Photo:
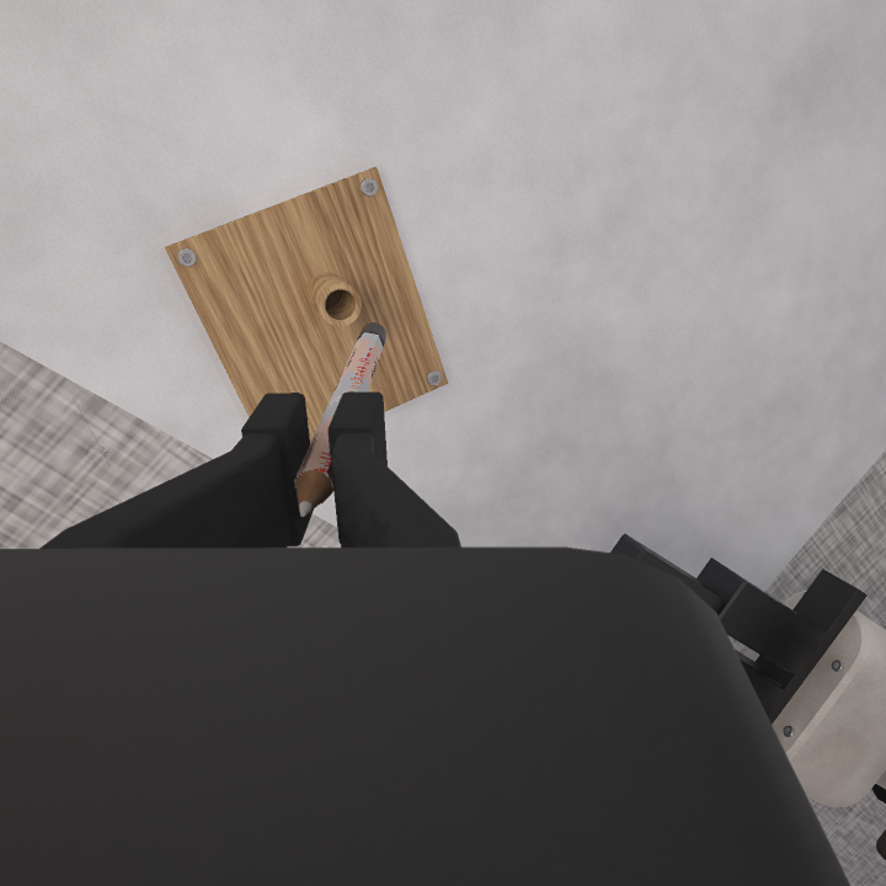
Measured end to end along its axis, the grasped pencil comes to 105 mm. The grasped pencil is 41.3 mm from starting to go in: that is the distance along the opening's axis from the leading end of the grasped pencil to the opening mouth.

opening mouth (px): (340,305)
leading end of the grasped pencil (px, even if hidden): (374,334)
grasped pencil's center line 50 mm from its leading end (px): (349,395)
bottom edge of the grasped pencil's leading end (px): (374,343)
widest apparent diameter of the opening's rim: 31 px
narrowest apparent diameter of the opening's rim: 30 px
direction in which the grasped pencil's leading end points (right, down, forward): [0.03, -0.43, 0.90]
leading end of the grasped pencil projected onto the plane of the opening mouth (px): (343,305)
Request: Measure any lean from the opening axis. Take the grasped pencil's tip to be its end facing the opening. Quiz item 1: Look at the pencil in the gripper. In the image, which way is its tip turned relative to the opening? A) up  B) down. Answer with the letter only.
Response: A
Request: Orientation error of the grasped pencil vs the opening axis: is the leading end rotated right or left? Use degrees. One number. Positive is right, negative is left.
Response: +22
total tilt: 22°
